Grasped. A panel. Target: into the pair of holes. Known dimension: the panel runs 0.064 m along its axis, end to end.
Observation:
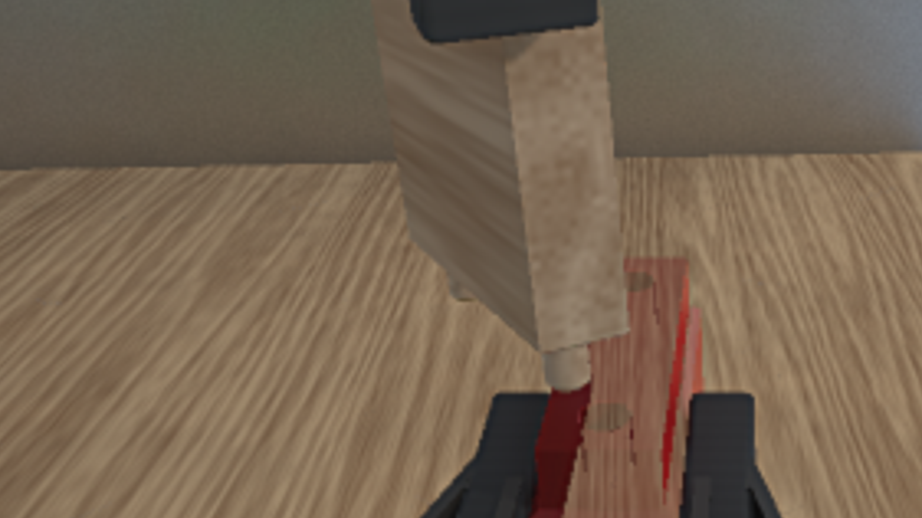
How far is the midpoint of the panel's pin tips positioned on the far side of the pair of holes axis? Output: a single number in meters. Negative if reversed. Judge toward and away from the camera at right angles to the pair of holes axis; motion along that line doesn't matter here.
-0.0002
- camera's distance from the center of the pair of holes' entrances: 15.4 cm

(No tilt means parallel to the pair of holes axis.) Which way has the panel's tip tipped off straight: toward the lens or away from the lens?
Toward the lens, by 7°.

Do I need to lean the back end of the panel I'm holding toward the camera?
Yes.
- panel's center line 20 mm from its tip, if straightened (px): (495, 183)

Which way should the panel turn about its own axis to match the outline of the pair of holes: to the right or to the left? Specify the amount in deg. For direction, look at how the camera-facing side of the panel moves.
32° left

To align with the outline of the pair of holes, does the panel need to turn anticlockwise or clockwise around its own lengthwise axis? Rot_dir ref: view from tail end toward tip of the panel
clockwise
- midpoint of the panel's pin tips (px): (515, 336)
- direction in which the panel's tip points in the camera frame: [0.03, 0.91, 0.42]

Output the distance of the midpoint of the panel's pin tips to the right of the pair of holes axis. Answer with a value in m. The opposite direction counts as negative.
-0.0127
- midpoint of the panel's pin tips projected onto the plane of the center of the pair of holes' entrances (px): (517, 352)
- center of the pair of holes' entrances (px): (620, 341)
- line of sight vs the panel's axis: 68°
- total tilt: 7°
